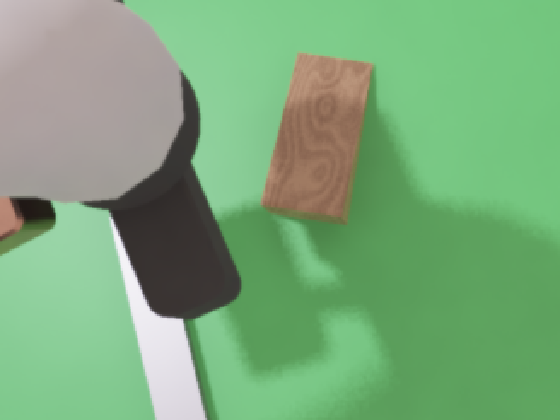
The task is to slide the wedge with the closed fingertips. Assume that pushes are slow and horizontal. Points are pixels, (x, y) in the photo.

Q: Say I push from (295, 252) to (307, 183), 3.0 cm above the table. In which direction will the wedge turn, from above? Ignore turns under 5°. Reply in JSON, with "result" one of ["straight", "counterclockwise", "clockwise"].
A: {"result": "straight"}
